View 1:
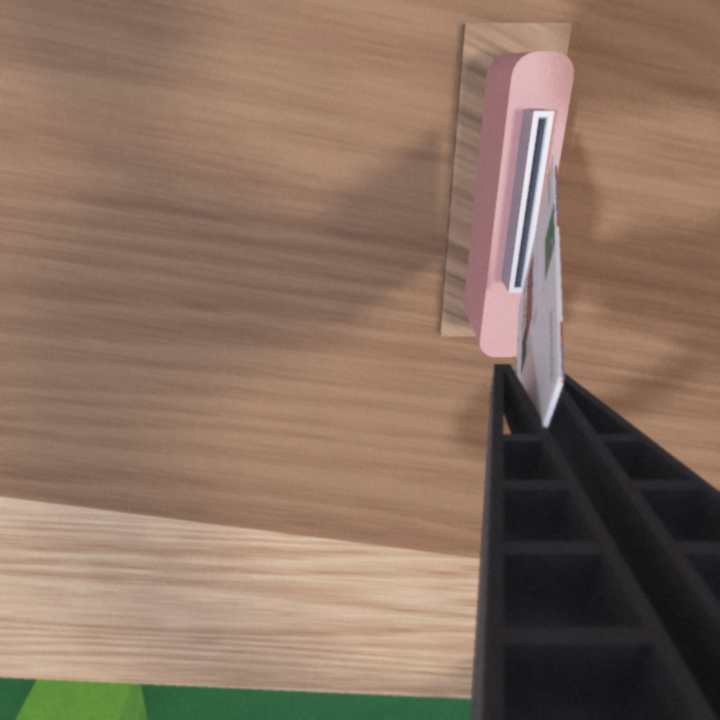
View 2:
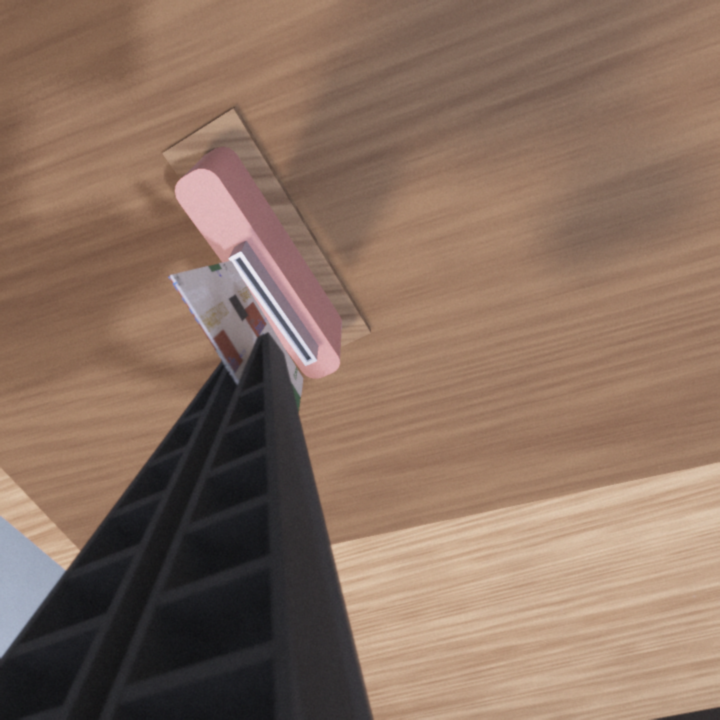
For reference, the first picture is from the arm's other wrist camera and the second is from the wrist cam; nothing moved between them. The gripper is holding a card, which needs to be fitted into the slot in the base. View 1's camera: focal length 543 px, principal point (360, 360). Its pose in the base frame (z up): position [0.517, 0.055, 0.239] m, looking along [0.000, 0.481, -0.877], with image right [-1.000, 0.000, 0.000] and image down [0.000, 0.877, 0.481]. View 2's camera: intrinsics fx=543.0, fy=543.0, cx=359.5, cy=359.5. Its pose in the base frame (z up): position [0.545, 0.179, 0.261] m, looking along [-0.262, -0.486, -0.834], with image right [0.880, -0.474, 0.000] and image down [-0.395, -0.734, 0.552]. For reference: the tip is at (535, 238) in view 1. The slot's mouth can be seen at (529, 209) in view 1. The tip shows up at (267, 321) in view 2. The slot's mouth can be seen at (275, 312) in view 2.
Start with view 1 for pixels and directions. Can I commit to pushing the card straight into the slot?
Not yet. Swing the card's rear end 13 degrees to the right and 16 degrees toward the top of the picture, pivoting on its tip. Move the card 2.2 mm to the right and 4.9 mm toward the top of the picture. Then slide it straight in.

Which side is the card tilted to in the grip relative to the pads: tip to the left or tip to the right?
right
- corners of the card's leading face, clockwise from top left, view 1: (551, 158), (555, 158), (522, 303), (519, 302)
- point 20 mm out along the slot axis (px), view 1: (547, 224)
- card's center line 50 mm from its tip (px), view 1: (533, 348)
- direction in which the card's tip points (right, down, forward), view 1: [0.23, -0.69, 0.68]
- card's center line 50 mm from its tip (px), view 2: (251, 346)
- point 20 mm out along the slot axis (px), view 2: (268, 336)
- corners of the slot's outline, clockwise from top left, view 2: (235, 260), (240, 258), (311, 358), (306, 360)
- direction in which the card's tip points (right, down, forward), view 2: [-0.07, -0.22, 0.97]
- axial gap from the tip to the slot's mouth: 17.4 mm
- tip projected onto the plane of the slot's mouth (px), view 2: (273, 301)
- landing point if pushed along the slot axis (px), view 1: (520, 223)

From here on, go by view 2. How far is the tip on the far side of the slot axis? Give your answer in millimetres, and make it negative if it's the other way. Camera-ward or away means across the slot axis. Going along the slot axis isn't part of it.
-5.0

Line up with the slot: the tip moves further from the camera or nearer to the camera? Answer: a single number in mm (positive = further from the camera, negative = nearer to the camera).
5.0
